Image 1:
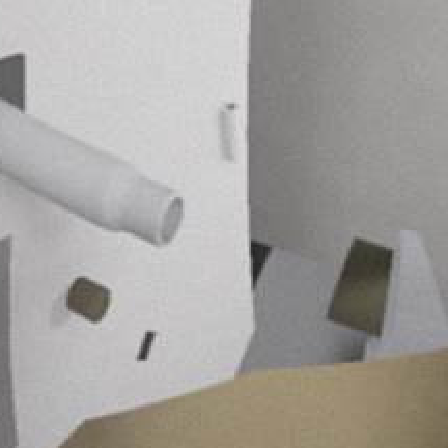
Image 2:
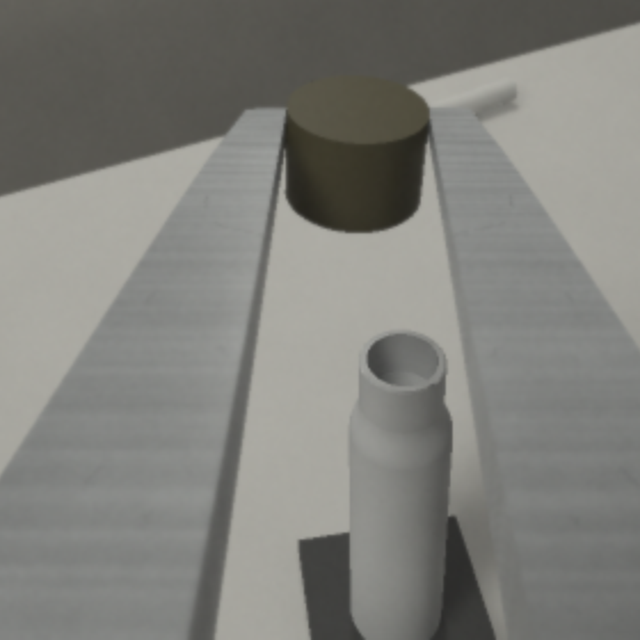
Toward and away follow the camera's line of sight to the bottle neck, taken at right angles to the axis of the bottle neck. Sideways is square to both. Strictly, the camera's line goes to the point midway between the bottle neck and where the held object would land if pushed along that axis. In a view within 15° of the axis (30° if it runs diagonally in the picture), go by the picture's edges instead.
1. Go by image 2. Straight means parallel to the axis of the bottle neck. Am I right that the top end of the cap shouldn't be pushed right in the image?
Yes
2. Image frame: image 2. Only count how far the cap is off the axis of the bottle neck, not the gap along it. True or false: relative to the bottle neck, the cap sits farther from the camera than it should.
False
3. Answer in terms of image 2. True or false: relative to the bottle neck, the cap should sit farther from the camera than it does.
True
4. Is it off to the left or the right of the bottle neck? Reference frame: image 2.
left
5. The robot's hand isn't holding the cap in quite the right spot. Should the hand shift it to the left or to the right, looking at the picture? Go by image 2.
It should shift it to the right.
